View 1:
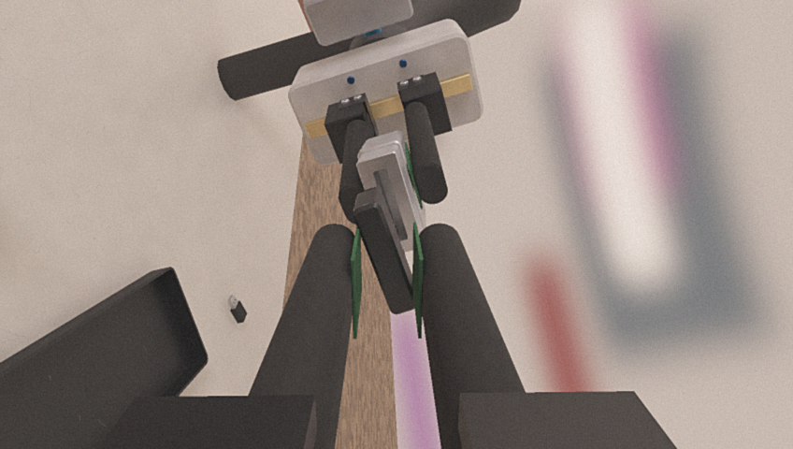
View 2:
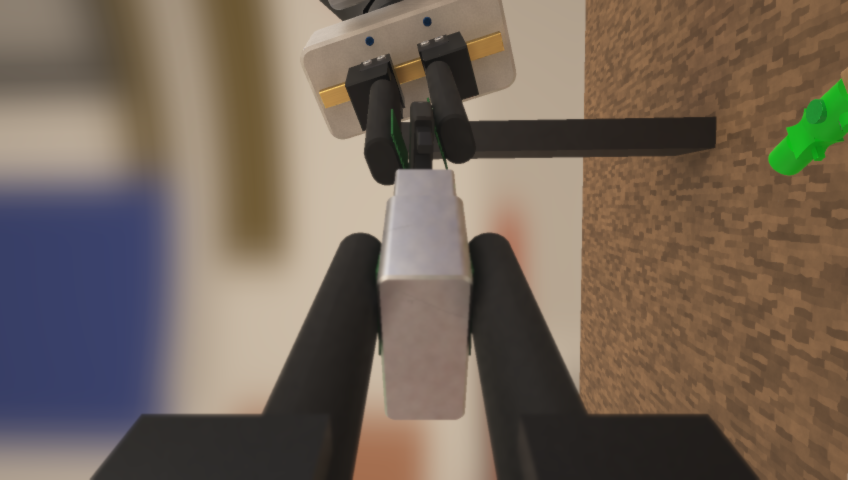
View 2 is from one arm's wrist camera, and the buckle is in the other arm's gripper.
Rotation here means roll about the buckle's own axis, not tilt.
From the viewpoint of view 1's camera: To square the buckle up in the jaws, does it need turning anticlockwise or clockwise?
Clockwise

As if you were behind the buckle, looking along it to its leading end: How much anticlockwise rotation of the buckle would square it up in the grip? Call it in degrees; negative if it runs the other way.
-19.3
